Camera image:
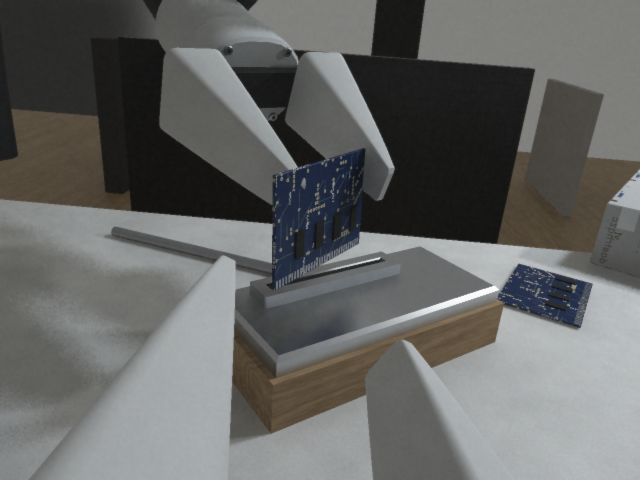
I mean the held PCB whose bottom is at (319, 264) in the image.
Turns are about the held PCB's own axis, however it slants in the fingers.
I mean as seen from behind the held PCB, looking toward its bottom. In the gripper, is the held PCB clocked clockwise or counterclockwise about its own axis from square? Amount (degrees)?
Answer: 20.8 degrees counterclockwise
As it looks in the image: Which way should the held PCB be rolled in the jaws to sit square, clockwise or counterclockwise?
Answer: Clockwise
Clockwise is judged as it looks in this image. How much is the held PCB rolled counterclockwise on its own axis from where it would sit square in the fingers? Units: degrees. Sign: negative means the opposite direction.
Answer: 20.8
